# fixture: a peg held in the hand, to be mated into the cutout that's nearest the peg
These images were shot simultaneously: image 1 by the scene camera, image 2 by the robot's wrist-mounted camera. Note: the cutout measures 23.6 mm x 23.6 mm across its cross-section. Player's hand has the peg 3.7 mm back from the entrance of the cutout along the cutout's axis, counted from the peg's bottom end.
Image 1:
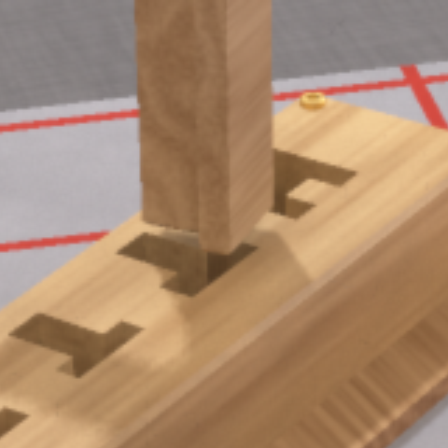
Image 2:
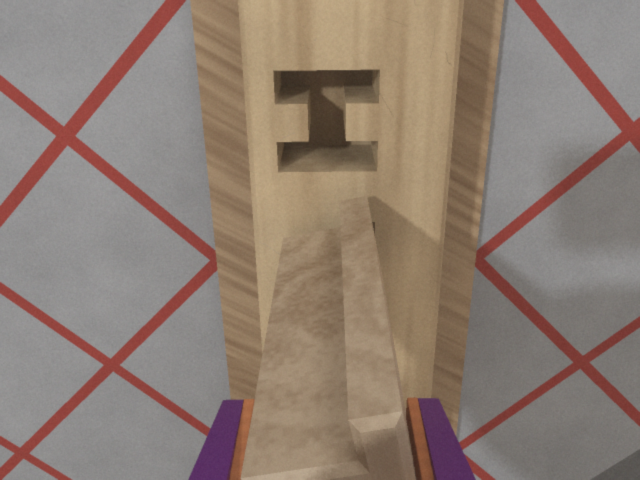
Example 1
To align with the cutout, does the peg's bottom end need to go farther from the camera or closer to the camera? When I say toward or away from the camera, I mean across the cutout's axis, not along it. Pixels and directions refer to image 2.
farther
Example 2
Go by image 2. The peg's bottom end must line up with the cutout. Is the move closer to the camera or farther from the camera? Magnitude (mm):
7.7 mm farther
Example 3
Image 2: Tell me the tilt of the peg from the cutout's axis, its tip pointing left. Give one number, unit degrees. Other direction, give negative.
0
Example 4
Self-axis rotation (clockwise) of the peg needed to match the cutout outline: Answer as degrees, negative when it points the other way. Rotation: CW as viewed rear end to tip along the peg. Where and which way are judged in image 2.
+11
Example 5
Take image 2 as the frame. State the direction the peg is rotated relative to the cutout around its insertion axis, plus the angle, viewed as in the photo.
counterclockwise, 11°
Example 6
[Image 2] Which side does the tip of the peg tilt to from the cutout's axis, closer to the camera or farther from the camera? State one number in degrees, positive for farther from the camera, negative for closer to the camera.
+1
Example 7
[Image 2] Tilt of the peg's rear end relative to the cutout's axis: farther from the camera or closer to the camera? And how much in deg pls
1° closer
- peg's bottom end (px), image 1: (201, 225)
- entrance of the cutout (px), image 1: (177, 257)
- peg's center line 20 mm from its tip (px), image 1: (199, 134)
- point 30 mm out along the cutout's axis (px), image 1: (172, 120)
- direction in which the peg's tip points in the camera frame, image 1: [0.04, 0.81, 0.58]
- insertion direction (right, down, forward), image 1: [0.05, 0.80, 0.60]
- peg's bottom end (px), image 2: (330, 243)
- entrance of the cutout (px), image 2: (328, 264)
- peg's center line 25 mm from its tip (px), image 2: (330, 293)
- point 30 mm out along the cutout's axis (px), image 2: (328, 329)
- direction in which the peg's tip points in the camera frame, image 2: [0.01, -0.41, 0.91]
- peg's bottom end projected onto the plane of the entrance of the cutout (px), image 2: (330, 237)
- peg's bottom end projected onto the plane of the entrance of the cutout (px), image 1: (201, 241)
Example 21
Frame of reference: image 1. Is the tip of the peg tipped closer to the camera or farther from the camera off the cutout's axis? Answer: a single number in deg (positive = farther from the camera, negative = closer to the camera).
-1
